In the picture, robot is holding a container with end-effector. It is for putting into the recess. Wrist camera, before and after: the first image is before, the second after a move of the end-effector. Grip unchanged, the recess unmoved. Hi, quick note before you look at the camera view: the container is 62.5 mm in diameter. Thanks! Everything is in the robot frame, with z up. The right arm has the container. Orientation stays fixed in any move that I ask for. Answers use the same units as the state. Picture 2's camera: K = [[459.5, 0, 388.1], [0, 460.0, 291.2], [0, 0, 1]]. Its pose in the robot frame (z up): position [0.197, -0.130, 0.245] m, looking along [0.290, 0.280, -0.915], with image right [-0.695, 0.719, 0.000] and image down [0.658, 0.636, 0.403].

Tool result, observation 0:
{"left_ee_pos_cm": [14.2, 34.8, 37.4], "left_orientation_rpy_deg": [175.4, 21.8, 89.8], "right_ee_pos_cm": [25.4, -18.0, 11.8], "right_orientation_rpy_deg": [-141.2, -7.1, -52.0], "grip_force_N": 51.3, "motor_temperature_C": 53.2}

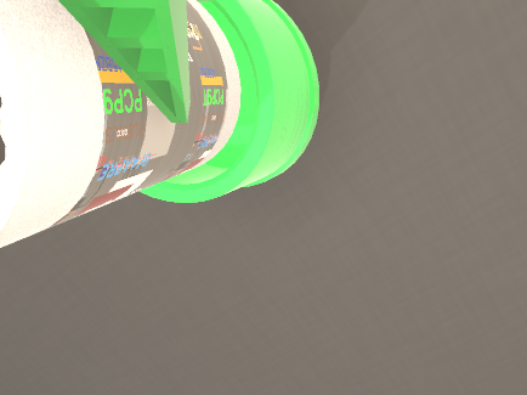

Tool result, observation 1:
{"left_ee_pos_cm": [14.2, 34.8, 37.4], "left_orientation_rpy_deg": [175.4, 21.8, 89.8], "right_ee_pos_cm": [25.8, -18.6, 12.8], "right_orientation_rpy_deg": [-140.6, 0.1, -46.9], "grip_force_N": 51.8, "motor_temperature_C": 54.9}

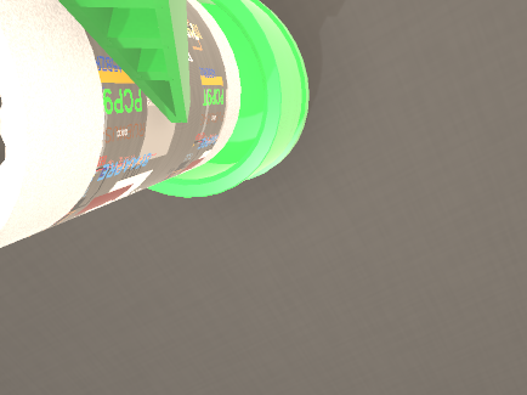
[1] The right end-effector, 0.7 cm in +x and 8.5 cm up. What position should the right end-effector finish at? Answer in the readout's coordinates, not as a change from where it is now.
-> [26.5, -18.6, 21.3]
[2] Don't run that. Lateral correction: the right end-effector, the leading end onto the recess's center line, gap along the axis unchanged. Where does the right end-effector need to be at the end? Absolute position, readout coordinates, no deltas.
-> [26.0, -18.4, 12.8]
